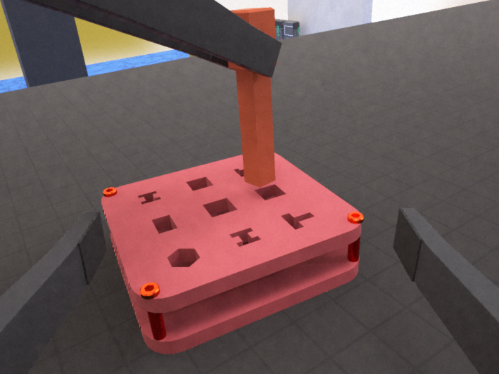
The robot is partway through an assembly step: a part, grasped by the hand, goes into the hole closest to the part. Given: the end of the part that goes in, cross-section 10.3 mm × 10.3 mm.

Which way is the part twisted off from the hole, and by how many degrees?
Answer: Counterclockwise, 18°
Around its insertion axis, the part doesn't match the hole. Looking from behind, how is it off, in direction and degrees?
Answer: Counter-clockwise by 18°
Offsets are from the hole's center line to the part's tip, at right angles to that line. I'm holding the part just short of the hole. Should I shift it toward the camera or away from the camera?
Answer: I should shift it away from the camera.
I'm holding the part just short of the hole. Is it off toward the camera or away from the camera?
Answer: It's off toward the camera.
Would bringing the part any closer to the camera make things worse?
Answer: Yes
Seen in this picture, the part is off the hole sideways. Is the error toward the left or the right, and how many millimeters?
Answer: Toward the left, 4.5 mm
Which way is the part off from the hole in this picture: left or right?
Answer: left
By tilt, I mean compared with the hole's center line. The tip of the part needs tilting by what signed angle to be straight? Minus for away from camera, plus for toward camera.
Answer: -4°
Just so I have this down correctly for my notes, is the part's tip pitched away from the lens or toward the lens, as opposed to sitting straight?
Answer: Toward
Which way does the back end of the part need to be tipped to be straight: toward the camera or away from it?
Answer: The back end needs to be tipped toward the camera.
